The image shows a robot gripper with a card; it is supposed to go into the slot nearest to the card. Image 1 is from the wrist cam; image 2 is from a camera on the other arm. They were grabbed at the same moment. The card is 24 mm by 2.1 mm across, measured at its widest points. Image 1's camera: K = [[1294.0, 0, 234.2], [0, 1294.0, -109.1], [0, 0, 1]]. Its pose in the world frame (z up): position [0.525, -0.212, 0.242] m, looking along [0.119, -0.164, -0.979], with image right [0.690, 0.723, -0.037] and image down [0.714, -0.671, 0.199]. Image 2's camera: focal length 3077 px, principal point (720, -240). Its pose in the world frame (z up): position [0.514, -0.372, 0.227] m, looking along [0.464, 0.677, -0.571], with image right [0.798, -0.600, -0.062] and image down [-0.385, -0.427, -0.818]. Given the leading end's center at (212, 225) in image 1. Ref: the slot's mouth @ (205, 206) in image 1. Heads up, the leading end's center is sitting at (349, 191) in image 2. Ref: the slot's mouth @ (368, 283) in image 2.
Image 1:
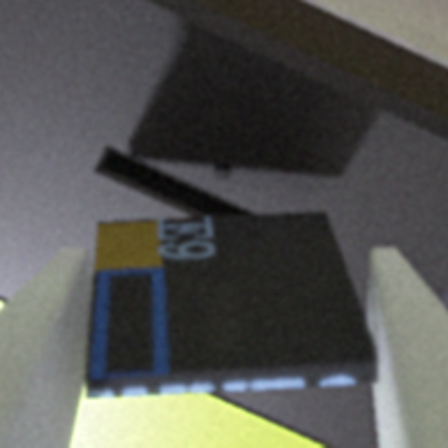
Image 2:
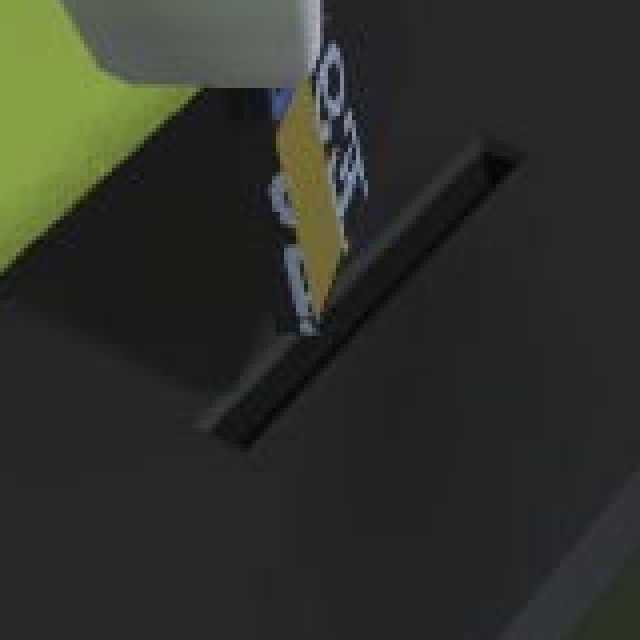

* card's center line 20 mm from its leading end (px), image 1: (224, 312)
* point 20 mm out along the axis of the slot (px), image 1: (192, 298)
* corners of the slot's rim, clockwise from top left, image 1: (109, 150), (310, 242), (300, 260), (100, 169)
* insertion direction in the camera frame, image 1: [0.04, -0.20, 0.98]
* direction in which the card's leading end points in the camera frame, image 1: [-0.07, -0.14, 0.99]
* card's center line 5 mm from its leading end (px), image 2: (333, 113)
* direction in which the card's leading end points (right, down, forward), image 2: [0.11, 0.88, 0.47]
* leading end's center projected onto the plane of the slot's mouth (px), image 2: (363, 268)
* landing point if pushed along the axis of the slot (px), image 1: (215, 201)

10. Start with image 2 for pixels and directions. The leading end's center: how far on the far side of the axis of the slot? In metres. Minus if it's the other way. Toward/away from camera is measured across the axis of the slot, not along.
+0.0012

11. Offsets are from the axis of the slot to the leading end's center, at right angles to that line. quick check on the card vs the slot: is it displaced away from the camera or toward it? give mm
away from the camera, 1.2 mm

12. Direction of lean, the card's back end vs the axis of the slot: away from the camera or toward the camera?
away

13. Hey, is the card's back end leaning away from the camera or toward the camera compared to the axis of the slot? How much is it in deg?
away, 7°

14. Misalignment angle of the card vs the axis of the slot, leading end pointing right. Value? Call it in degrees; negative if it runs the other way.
+1

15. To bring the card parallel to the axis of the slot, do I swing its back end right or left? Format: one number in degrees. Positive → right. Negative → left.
+1

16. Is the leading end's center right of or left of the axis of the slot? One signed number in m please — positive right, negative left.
-0.0001

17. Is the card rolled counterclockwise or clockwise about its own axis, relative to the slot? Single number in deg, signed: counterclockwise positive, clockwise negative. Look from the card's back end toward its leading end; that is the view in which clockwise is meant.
+26

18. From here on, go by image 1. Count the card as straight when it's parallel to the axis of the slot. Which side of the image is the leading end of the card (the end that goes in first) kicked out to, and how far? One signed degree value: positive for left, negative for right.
6°

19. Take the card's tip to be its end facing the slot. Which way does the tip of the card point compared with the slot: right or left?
Left
